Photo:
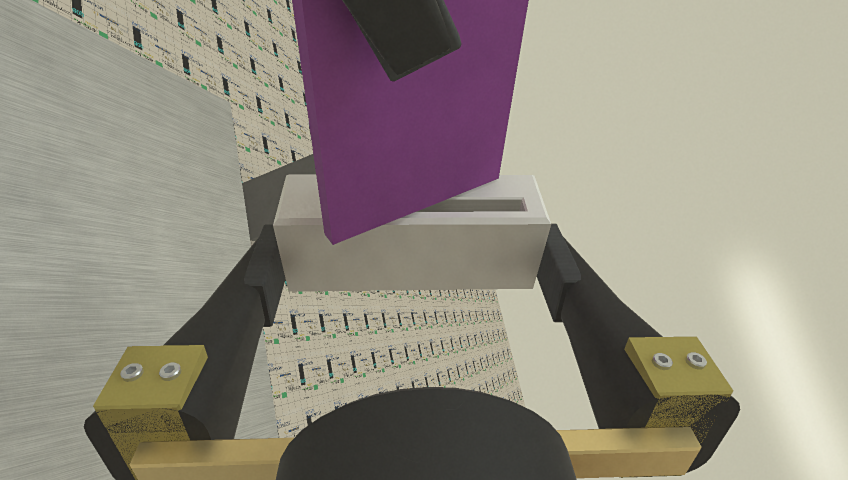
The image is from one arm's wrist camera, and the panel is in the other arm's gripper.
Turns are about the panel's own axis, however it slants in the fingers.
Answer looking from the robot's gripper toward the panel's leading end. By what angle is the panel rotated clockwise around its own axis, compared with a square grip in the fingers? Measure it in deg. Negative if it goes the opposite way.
-31
